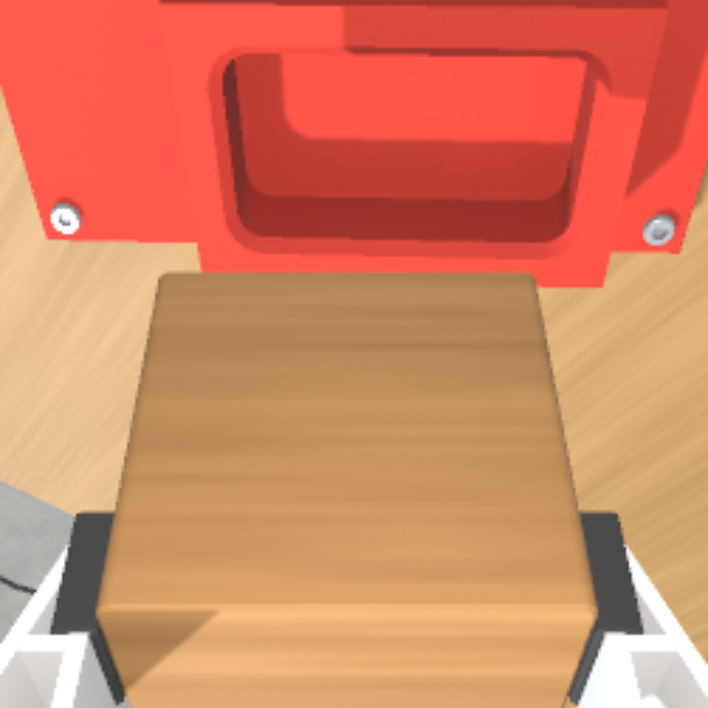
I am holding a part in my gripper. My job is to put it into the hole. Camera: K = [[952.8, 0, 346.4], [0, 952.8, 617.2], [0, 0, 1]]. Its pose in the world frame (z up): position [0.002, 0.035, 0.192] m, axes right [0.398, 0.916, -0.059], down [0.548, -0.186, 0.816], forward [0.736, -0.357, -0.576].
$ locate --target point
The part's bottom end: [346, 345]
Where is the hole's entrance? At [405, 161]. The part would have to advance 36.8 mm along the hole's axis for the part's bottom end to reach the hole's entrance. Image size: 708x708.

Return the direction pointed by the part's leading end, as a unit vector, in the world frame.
[-0.02, -0.06, -1.00]

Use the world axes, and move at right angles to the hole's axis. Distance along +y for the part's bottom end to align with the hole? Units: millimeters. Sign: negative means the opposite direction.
+9.9

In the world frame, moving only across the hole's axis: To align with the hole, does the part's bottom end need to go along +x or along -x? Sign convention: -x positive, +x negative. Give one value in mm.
+4.2

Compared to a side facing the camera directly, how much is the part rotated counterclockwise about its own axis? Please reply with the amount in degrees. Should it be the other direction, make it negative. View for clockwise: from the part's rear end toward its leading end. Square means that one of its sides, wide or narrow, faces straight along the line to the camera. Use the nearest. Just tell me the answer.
0.0

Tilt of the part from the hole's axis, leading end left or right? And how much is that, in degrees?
left, 3.4°

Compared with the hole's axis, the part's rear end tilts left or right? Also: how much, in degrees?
right, 3.4°

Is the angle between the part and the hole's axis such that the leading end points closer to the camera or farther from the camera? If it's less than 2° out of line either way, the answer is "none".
none

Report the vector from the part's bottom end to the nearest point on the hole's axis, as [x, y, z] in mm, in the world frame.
[-4.2, 9.9, 0.0]

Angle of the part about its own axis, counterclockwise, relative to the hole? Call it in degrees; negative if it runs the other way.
-0.9

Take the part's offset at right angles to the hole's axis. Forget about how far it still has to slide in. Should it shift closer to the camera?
Yes

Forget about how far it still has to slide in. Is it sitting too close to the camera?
No

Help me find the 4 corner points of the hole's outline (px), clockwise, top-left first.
[216, 59], [604, 64], [567, 250], [238, 243]

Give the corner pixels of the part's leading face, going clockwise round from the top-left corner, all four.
[160, 273], [533, 273], [508, 407], [184, 407]

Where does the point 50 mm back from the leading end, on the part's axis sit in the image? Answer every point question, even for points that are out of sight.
[346, 619]

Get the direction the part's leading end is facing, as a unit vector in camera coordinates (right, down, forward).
[0.00, -0.81, 0.58]

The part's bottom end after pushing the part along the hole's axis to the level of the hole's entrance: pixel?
[359, 204]

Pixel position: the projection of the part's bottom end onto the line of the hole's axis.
[398, 302]
